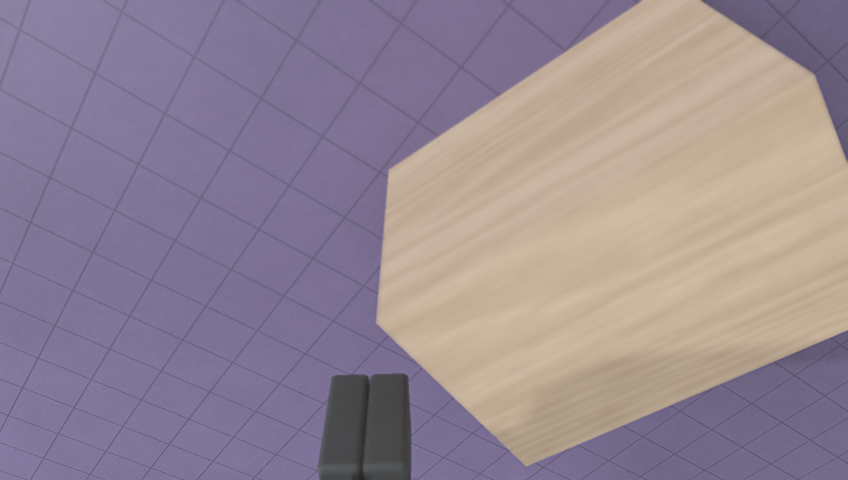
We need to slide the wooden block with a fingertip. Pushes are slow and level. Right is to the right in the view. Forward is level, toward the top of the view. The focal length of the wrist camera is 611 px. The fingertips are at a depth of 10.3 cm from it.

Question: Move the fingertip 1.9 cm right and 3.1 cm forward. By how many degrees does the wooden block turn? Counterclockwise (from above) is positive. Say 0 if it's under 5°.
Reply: -25

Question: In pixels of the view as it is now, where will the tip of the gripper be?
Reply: (498, 257)
